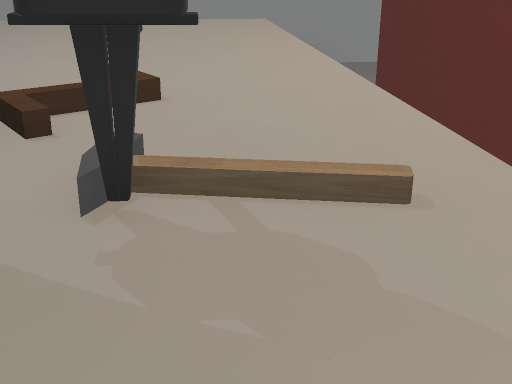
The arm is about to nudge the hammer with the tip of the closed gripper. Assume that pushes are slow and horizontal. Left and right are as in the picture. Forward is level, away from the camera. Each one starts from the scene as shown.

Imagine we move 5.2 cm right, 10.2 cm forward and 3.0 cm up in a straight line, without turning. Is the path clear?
No.

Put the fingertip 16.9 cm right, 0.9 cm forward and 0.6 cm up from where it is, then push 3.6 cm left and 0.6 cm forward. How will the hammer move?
It slides along with almost no turn.
